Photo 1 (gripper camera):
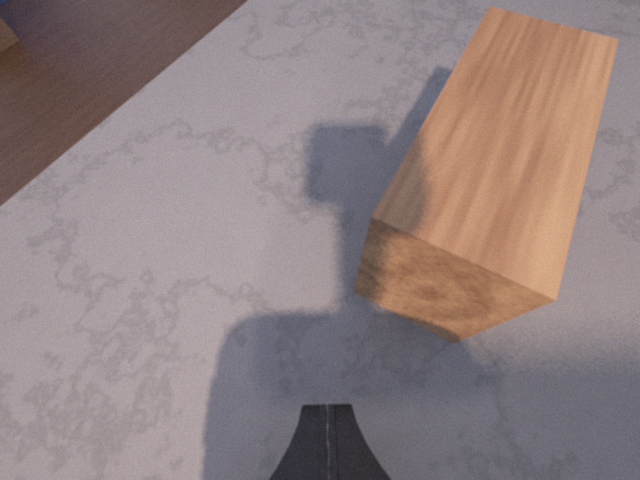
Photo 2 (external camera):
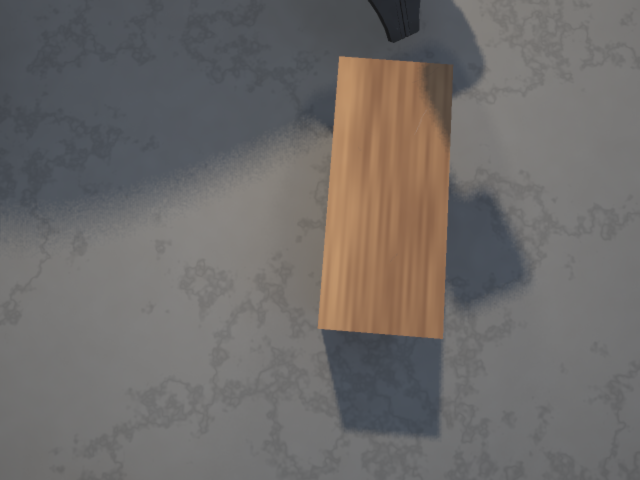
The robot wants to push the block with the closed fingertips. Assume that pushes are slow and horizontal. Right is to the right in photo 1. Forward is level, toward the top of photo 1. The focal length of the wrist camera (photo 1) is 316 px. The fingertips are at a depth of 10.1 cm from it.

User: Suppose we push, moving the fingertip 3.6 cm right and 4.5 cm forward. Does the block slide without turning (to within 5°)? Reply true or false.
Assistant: true
